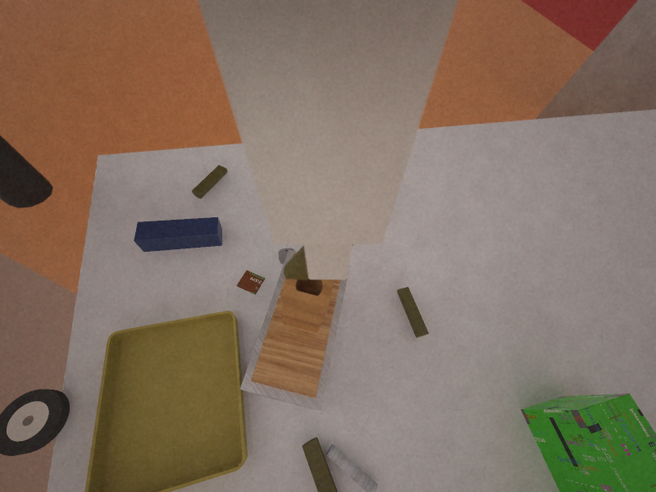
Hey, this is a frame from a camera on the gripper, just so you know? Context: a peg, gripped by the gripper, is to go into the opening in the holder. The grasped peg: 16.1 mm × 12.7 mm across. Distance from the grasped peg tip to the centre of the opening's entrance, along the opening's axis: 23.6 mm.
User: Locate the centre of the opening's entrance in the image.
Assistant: [309, 285]
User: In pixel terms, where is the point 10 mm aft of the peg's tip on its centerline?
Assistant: [302, 266]
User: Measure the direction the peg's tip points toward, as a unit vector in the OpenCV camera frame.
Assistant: [-0.46, 0.40, 0.80]
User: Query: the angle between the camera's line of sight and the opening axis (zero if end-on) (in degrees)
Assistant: 22
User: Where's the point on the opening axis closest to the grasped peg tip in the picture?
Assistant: [312, 270]
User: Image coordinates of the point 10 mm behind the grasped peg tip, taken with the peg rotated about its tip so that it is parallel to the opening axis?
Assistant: [297, 264]
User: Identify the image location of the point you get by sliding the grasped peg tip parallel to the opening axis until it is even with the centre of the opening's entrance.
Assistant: [295, 286]
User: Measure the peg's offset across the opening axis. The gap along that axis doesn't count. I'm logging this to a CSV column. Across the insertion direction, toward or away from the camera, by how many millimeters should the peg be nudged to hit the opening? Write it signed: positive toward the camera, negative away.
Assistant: -2.3
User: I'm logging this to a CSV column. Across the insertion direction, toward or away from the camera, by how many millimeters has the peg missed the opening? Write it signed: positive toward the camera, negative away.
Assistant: 2.3
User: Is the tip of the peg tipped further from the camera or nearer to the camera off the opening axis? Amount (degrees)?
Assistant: 2 degrees further
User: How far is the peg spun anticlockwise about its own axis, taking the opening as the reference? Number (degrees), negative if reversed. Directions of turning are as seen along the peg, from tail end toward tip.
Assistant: +20
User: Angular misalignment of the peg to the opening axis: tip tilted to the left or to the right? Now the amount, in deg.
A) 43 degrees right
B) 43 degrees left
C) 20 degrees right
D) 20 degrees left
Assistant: D
